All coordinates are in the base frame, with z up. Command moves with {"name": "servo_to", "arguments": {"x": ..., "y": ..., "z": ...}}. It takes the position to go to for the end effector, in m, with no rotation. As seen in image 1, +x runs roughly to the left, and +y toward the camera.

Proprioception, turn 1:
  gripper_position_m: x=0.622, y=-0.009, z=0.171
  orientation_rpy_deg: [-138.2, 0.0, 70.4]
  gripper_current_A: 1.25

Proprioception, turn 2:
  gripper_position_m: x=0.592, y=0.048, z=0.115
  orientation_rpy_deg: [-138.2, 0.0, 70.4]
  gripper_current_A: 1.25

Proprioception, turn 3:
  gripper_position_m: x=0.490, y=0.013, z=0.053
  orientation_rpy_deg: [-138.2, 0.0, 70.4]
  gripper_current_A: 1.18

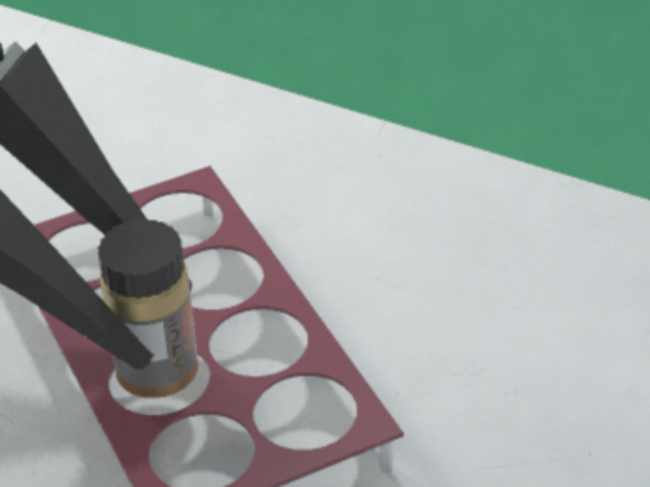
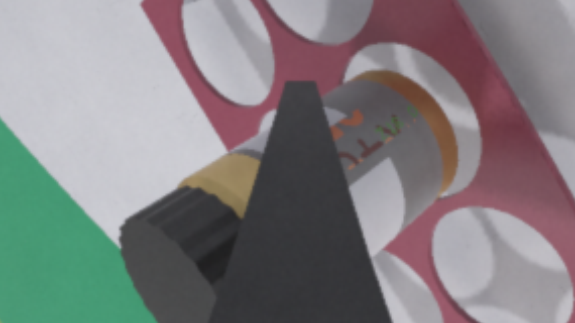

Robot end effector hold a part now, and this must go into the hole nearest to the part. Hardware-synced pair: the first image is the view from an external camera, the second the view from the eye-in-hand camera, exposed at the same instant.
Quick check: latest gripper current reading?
1.18 A
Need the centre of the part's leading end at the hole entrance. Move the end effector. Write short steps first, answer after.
Now at x=0.490, y=0.013, z=0.053
Move by x=-0.001, y=0.001, z=-0.003
x: 0.490 - 0.001 = 0.489
y: 0.013 + 0.001 = 0.014
z: 0.053 - 0.003 = 0.050
=> {"name": "servo_to", "arguments": {"x": 0.489, "y": 0.014, "z": 0.050}}
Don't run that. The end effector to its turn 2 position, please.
{"name": "servo_to", "arguments": {"x": 0.592, "y": 0.048, "z": 0.115}}
